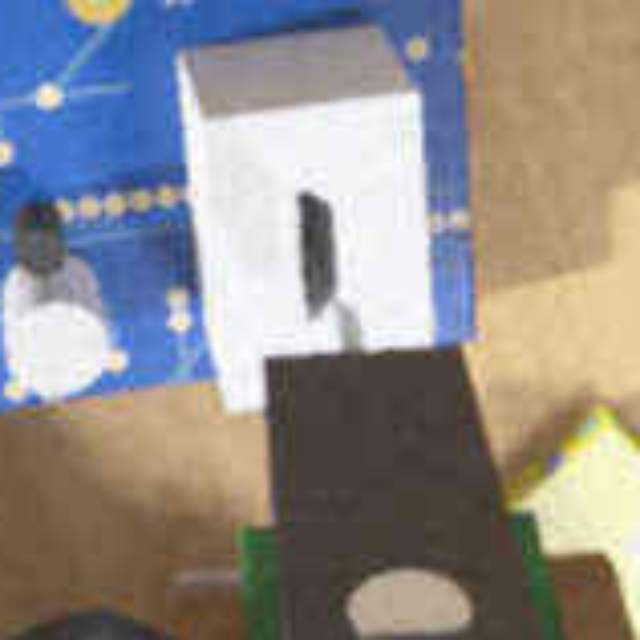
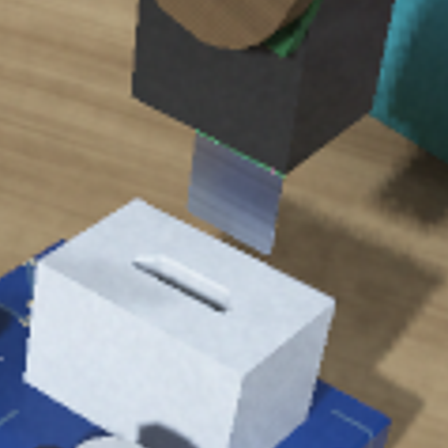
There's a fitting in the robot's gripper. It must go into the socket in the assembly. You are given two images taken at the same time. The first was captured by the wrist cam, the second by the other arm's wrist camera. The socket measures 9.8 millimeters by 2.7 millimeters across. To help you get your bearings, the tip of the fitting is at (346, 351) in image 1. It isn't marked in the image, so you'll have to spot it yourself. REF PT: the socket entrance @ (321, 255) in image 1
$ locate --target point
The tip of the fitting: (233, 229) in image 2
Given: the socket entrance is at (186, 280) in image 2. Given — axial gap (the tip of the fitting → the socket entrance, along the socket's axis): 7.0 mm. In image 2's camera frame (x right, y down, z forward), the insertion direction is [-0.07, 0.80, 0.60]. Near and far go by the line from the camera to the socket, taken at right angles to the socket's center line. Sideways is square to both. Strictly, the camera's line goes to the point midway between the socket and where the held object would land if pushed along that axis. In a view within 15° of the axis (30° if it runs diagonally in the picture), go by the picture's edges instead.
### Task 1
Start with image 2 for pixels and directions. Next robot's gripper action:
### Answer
Tilt the fitting's back end 2.5° right and 5.6° away from the camera, pivoting on its tip. Turn it 2.1° counterclockwise, as seen from its back end. Shift the fitting 3.1 mm left and 1.5 mm away from the camera. Then guide it straight in.
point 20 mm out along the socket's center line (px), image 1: (382, 407)
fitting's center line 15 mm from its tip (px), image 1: (368, 482)
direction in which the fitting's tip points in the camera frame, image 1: [-0.03, -0.35, 0.94]
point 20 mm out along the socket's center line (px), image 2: (223, 74)
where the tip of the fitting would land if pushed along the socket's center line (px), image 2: (219, 297)
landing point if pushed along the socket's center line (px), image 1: (327, 300)

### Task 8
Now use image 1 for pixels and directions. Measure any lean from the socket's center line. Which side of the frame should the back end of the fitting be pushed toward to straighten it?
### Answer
Right
